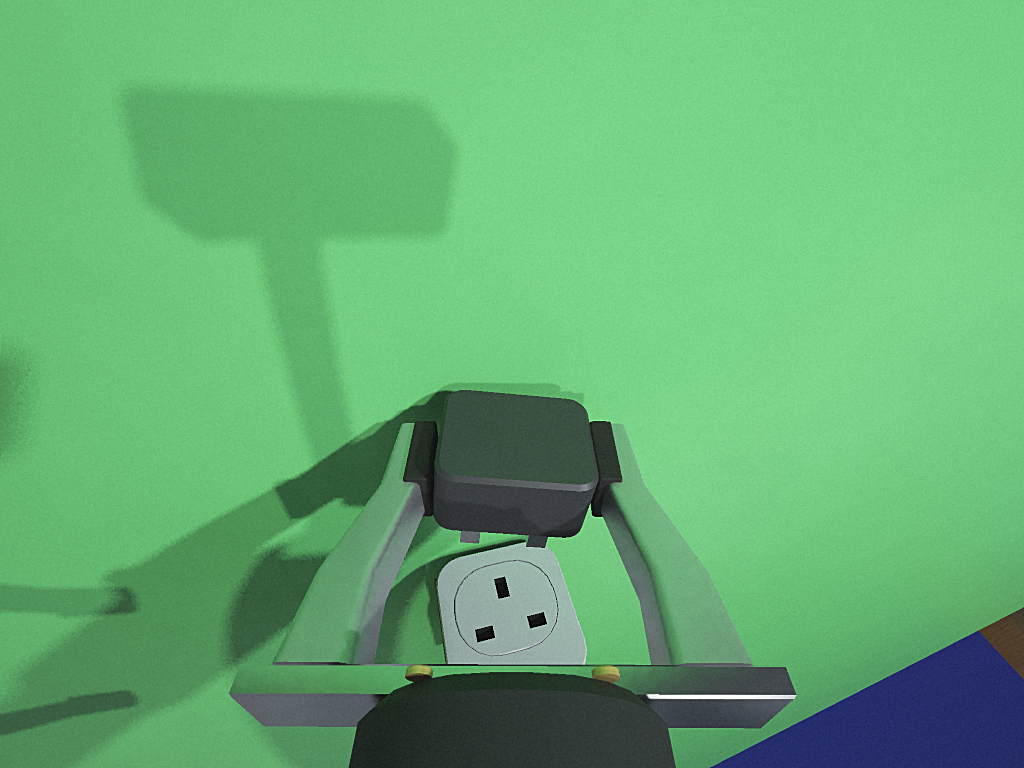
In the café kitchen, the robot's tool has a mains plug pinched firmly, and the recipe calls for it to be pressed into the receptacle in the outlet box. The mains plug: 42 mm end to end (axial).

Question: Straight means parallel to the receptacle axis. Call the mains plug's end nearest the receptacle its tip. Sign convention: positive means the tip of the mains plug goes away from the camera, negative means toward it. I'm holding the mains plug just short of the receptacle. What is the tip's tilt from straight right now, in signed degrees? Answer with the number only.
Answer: -2

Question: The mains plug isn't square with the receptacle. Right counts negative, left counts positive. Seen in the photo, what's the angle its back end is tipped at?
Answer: -7°

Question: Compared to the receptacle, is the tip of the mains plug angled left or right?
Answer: Left.

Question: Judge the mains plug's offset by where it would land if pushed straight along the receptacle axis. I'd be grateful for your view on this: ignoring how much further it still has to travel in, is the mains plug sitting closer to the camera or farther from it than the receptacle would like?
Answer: farther

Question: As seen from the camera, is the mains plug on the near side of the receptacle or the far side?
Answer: far

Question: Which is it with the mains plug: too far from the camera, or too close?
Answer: Too far from the camera, 3.3 mm.

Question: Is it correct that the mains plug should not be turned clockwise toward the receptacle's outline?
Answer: Yes

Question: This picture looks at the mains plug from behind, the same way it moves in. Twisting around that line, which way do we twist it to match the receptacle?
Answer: Counterclockwise.
